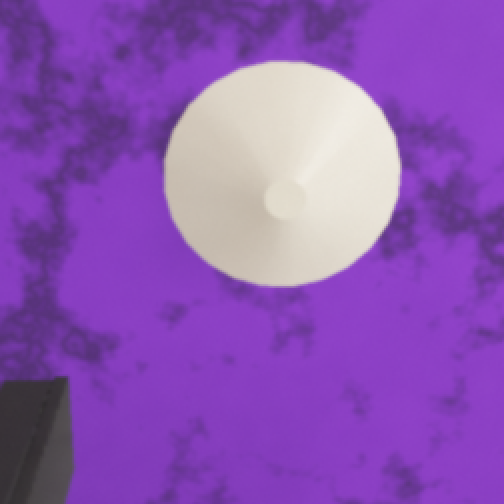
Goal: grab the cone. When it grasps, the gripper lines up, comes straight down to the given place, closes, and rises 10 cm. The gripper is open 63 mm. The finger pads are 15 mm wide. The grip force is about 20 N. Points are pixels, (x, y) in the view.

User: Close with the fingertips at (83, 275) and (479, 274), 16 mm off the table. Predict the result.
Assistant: The fingers miss it, and close on air.
